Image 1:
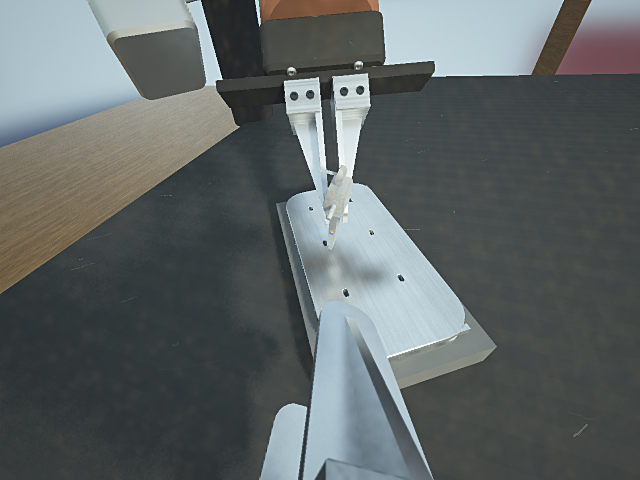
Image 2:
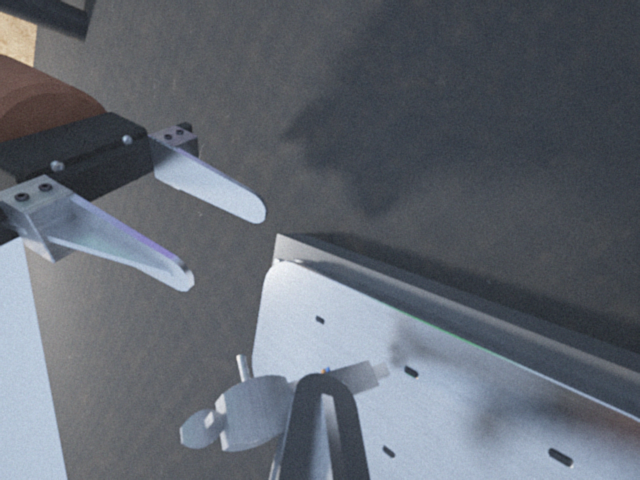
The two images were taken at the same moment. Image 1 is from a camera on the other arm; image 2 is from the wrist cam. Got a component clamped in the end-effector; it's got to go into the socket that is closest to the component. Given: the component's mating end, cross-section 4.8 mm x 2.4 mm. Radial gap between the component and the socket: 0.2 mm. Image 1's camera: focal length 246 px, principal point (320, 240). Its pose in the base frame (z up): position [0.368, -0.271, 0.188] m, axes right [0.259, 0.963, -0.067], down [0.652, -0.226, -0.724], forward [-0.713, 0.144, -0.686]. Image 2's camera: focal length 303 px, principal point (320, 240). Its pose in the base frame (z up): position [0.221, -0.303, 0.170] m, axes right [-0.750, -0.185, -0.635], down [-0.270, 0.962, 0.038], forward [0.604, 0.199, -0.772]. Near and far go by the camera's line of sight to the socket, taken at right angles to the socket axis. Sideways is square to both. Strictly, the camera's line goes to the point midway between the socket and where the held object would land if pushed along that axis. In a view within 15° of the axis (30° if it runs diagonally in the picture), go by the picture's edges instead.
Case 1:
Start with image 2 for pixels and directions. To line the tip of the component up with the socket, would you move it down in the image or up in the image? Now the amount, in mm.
down, 5.8 mm

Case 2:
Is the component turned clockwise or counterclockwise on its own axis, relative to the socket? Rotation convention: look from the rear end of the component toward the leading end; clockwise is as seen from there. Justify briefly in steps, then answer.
Across its leading end, its midline runs from (382, 362) to (389, 376)
Matched to the socket, that would run from (381, 365) to (391, 373)
So it's rolled about 35° clockwise
=> clockwise

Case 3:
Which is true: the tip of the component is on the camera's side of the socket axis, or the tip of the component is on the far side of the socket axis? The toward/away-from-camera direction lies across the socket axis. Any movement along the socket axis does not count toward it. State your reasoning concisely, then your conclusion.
Image 2: leading end at (386, 369), socket at (410, 372)
Image 1: leading end at (331, 246), socket at (325, 243)
Let g be the gap along the axis, d the offset away from image 2's camera, and s the offset downward in image 2
s ≈ -5.8 mm
In image 2 it looks 6.1 mm out along the axis: 0.55 g + 0.84 d + 0.04 s = 6.1
In image 1 it looks -2.4 mm out along the axis: 0.72 g - 0.17 d + 0.68 s = -2.4
Solving: g = 3.4 mm, d = 5.3 mm
=> far side

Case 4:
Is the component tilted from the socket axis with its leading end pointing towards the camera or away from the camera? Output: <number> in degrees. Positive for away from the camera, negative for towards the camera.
-9

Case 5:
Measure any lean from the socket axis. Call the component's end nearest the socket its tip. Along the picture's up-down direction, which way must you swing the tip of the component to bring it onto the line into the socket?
Upward

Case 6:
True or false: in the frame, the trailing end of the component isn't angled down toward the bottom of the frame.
True

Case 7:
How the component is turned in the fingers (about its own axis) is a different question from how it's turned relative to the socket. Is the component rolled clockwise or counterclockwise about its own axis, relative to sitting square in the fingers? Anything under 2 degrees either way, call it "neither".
clockwise
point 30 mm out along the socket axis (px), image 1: (322, 207)
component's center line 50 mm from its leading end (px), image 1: (338, 195)
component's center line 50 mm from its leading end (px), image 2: (253, 412)
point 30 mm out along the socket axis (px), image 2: (366, 413)
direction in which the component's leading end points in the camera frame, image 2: [0.82, 0.02, 0.57]
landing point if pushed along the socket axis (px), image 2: (390, 366)
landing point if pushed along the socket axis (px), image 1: (331, 249)

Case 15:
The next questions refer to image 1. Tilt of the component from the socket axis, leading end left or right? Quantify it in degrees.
left, 5 degrees
